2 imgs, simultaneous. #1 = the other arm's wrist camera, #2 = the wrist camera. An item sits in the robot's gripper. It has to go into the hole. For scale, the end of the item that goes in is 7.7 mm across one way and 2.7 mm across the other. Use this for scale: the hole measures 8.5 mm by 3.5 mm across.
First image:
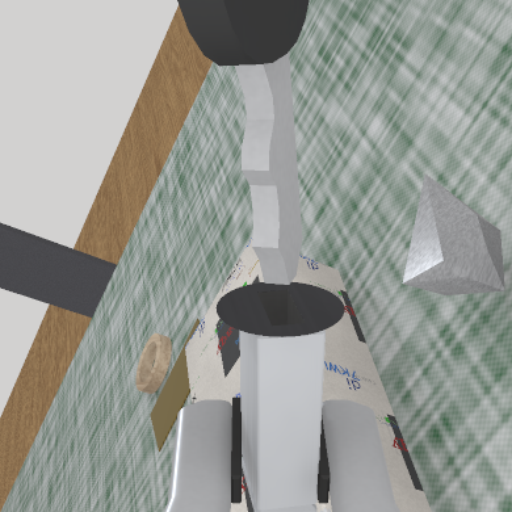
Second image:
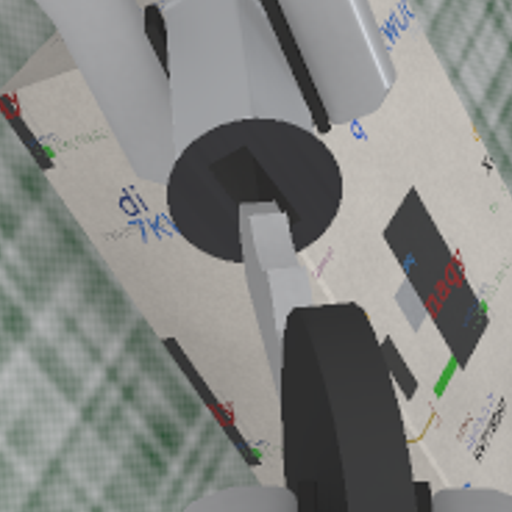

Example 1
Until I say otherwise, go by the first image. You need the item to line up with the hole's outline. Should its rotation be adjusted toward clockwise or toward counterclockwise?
It should be adjusted toward counterclockwise.
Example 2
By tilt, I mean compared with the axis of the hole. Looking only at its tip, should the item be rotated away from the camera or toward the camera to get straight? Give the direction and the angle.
Toward the camera, 2°
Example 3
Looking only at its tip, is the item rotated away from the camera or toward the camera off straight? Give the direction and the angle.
Away from the camera, 2°
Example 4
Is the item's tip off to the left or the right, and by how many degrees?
The right, 6°
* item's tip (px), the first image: (280, 279)
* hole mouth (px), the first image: (280, 307)
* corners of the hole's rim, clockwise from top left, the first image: (256, 292), (287, 290), (305, 323), (271, 326)
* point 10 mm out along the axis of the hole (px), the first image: (281, 216)
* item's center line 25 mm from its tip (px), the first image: (256, 16)
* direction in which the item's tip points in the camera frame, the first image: [0.11, 0.84, 0.54]
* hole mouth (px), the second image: (255, 193)
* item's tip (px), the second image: (257, 215)
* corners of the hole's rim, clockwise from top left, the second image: (206, 166), (245, 144), (302, 219), (264, 239)
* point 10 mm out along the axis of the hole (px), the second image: (265, 272)
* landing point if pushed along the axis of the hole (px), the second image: (253, 189)
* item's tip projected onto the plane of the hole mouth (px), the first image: (279, 308)
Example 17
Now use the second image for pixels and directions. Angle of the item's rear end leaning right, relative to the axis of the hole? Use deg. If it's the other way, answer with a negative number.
+5
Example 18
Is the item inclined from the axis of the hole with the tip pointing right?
no
